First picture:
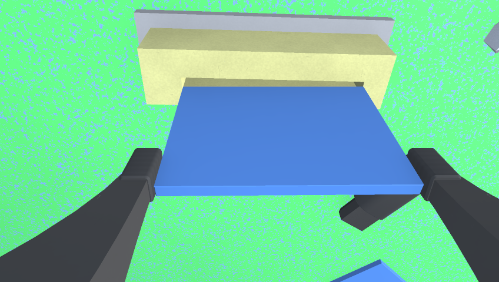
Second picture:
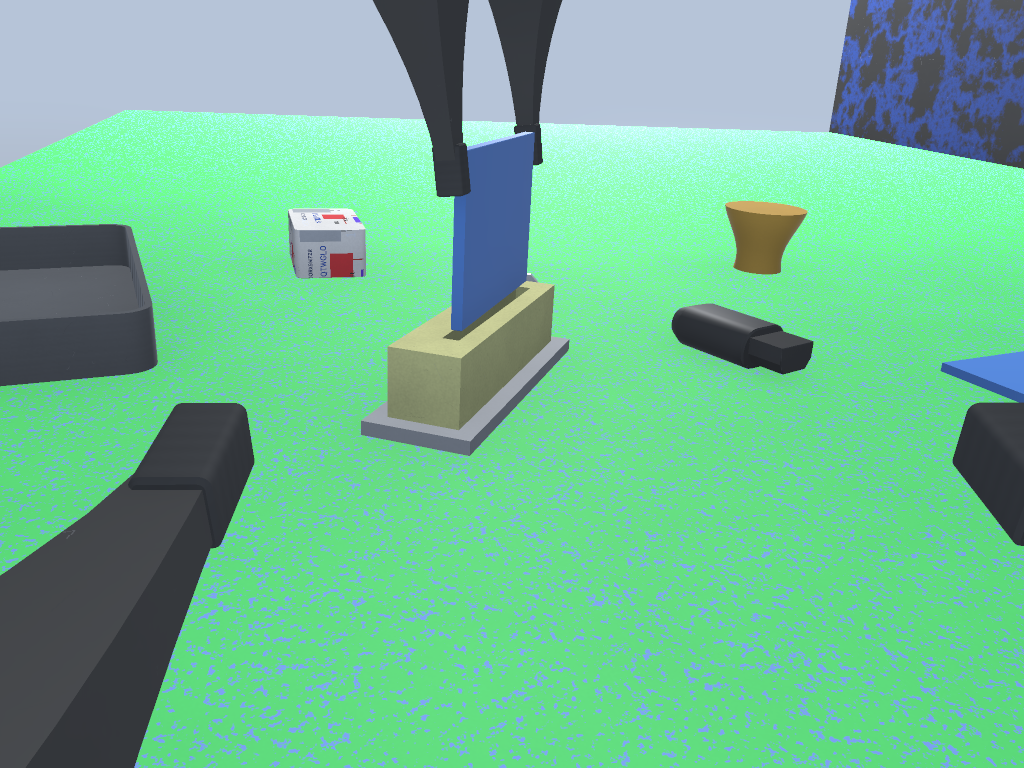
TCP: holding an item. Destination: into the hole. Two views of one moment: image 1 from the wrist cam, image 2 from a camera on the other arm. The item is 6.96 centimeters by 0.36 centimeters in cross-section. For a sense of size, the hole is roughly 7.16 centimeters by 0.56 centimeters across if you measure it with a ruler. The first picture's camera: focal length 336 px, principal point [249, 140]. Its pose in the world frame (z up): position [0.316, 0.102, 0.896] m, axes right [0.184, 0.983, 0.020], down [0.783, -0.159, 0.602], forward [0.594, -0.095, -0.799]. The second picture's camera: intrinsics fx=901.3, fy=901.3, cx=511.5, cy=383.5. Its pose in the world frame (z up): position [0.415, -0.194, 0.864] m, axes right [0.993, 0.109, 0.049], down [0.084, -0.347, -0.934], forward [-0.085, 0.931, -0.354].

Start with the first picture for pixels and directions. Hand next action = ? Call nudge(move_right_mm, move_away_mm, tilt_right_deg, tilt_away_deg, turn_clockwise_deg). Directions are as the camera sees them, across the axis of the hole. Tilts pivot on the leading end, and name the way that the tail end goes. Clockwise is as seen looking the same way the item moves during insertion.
nudge(0.1, -0.5, 0, 0, 2)
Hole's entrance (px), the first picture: [273, 86]
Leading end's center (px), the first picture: [273, 90]
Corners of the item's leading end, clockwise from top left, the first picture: [183, 86], [363, 86], [361, 94], [184, 94]
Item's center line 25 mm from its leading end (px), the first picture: [279, 127]
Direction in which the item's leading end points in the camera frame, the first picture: [-0.02, -0.60, 0.80]
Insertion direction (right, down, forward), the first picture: [-0.02, -0.60, 0.80]
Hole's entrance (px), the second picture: [490, 310]
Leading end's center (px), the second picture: [492, 303]
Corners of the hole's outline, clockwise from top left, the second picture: [442, 338], [516, 286], [530, 288], [458, 340]
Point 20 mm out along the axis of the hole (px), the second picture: [493, 253]
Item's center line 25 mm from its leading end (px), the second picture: [495, 230]
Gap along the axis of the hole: 2.7 mm
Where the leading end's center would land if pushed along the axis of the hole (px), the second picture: [492, 310]
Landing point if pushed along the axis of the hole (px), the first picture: [272, 87]

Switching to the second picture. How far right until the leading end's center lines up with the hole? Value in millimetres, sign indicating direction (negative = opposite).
-0.5
